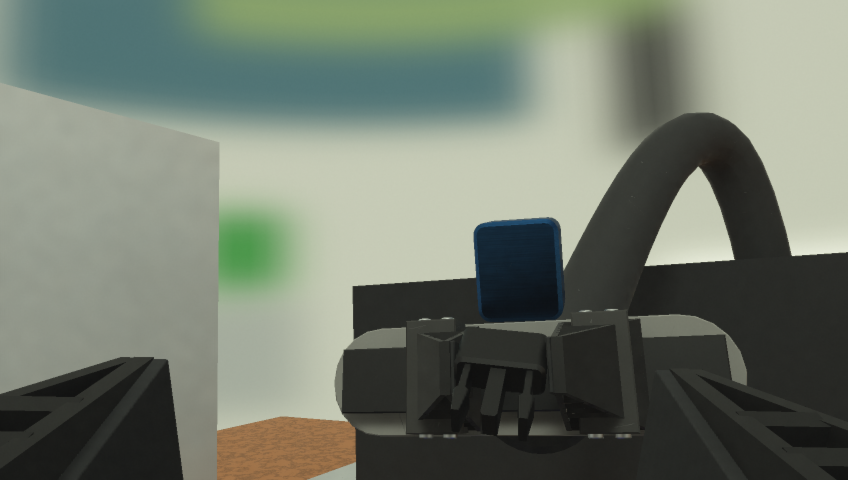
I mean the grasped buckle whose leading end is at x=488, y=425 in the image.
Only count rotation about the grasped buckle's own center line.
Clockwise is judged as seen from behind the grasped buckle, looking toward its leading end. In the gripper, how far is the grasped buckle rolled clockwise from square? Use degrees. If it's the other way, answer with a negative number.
-8
